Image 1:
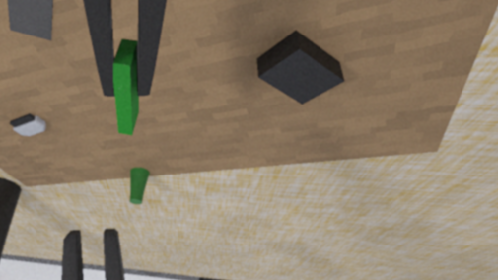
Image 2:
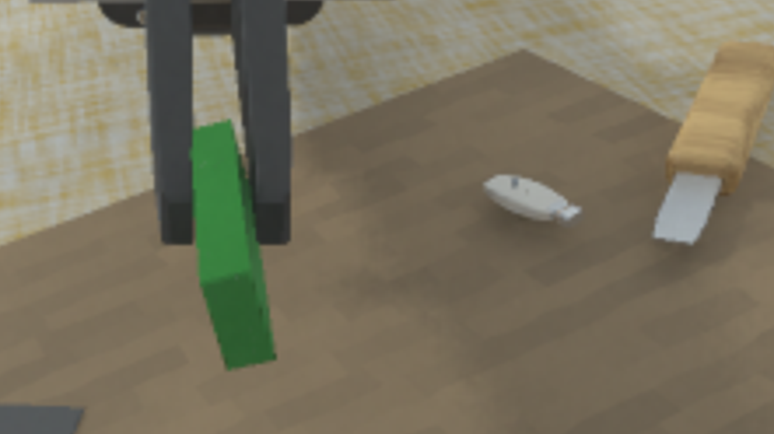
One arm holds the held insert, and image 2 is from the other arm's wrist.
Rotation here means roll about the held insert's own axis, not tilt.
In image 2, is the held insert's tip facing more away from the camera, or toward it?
Toward

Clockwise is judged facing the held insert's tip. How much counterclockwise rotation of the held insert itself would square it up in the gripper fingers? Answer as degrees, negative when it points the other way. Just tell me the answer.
-14

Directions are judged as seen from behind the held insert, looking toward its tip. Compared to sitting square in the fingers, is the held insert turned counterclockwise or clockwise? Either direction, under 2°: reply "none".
Clockwise

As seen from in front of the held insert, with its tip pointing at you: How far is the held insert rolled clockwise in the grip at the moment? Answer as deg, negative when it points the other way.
-14

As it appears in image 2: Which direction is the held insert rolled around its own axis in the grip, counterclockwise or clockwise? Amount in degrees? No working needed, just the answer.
Counterclockwise, 14°
